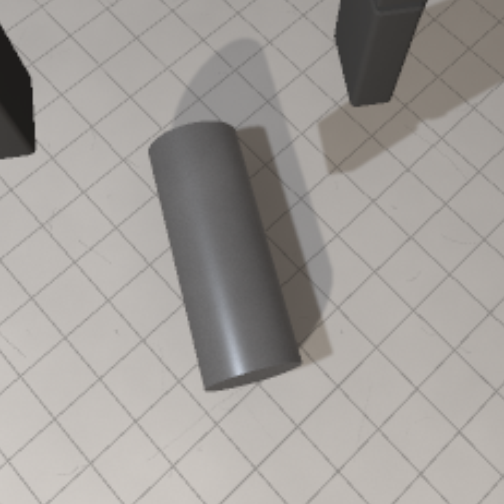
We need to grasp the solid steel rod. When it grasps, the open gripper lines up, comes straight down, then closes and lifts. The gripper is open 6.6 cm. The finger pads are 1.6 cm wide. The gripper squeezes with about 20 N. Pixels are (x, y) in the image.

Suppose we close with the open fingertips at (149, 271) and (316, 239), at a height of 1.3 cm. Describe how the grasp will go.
It's held firmly, and lifts cleanly.
